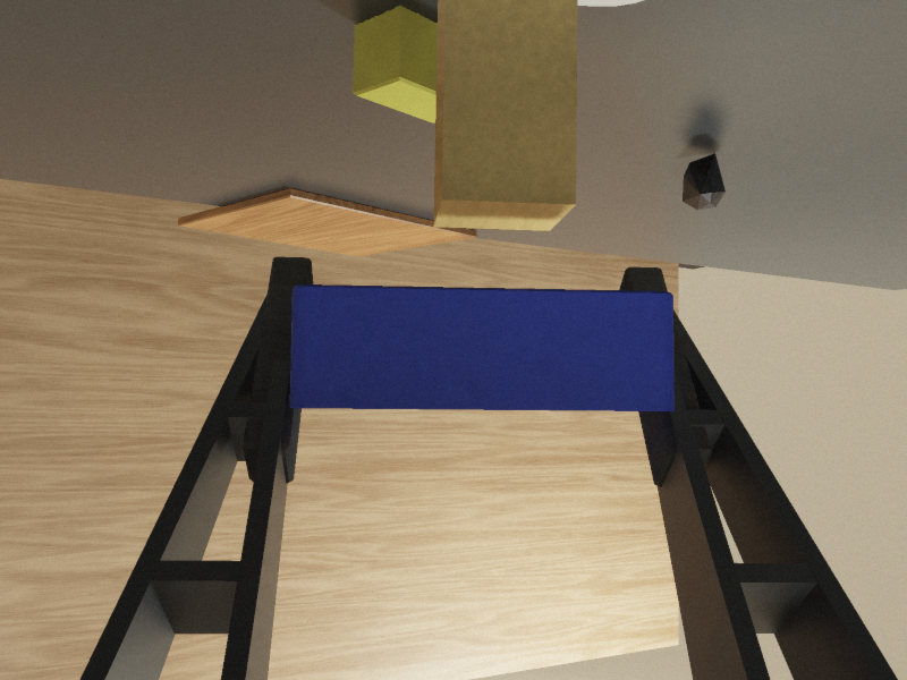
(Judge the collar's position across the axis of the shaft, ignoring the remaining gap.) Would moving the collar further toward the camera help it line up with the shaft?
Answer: No
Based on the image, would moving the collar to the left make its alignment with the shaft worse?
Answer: Yes
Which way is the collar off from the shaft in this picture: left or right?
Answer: left
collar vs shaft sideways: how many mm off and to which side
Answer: 4 mm, left
